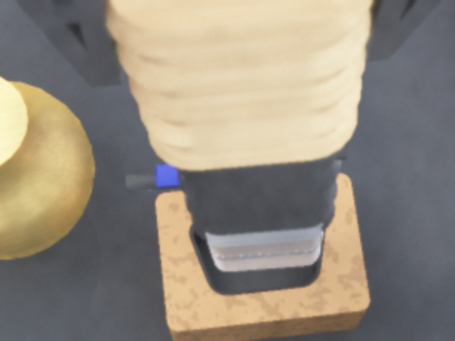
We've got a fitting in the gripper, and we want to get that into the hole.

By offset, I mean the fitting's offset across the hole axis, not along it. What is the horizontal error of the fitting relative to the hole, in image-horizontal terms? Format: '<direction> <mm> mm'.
right 0.7 mm
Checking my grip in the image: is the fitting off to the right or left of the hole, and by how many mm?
Right, 0.7 mm
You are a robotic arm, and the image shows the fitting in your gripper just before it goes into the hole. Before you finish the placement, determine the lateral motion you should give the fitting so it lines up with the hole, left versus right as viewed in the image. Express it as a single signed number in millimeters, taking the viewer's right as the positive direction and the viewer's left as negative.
-0.7 mm
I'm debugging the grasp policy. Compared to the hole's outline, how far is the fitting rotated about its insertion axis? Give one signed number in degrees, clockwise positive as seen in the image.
3°
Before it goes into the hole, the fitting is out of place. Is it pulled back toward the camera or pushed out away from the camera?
Pulled back
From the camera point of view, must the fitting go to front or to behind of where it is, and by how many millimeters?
To behind, 2.3 mm
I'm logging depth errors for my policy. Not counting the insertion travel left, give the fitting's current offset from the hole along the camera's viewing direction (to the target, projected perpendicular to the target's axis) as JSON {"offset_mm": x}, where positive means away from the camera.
{"offset_mm": -2.3}
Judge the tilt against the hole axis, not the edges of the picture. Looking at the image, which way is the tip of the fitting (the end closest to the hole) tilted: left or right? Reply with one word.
right
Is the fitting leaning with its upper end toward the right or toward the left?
Its upper end is leaning toward the left.
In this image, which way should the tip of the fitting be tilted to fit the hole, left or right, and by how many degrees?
Left, 4 degrees
